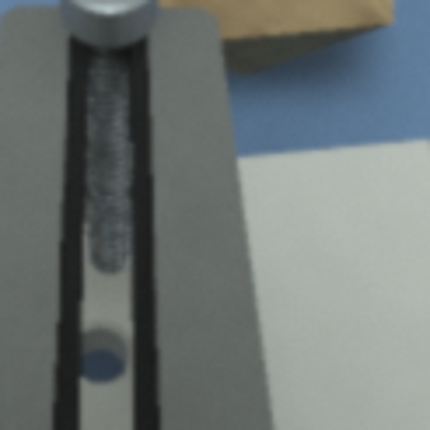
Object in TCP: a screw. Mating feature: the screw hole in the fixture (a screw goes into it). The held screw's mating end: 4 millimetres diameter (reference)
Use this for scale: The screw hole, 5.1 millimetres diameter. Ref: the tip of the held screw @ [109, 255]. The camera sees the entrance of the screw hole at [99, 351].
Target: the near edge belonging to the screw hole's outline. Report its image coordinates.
[99, 380]
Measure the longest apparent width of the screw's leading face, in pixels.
44
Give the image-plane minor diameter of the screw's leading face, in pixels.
40
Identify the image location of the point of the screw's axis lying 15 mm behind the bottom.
[109, 140]
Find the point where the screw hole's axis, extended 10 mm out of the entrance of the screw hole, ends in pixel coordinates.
[99, 281]
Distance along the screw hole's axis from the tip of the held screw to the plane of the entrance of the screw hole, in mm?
8.3 mm
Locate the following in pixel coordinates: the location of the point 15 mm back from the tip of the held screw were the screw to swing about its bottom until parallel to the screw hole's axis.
[109, 140]
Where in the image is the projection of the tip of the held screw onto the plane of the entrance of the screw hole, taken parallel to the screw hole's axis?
[108, 313]
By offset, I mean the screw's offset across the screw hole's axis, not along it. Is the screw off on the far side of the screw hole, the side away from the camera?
Yes
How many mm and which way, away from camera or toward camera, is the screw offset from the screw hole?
3.6 mm away from the camera.
